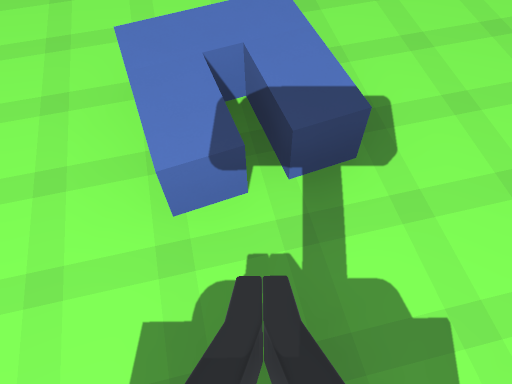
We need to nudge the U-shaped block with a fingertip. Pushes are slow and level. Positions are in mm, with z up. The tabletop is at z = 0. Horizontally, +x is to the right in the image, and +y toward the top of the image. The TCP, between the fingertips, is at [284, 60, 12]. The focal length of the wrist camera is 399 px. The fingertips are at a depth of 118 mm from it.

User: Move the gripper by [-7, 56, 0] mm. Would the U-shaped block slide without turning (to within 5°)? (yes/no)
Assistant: yes

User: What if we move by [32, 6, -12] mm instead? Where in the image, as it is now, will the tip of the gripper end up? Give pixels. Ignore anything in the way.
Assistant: [361, 290]
